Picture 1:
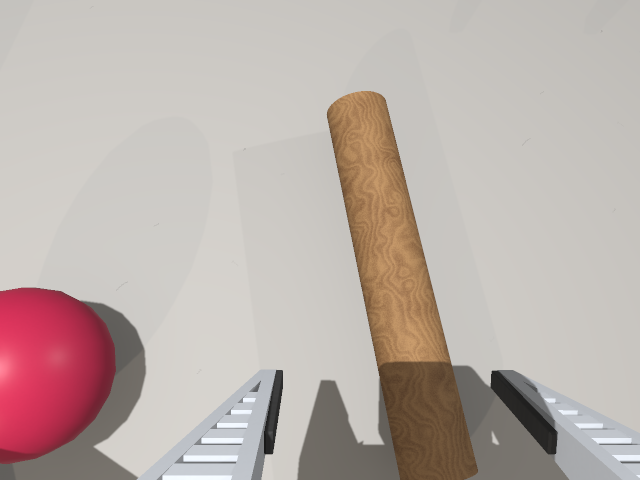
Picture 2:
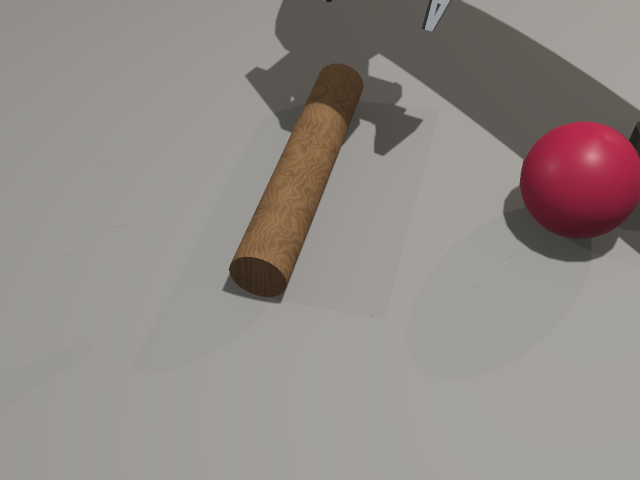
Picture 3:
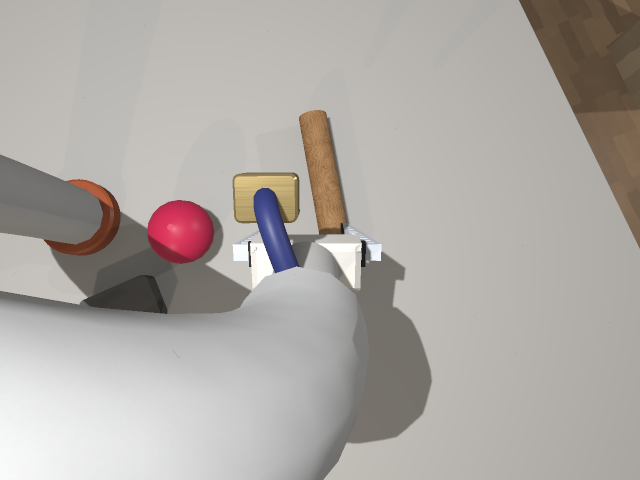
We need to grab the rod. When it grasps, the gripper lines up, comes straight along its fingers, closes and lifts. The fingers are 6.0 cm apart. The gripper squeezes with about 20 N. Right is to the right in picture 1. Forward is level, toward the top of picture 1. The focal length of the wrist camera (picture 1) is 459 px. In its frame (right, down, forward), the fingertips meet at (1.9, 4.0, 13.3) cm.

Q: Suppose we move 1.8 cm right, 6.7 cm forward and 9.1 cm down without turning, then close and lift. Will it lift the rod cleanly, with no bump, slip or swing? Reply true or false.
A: true
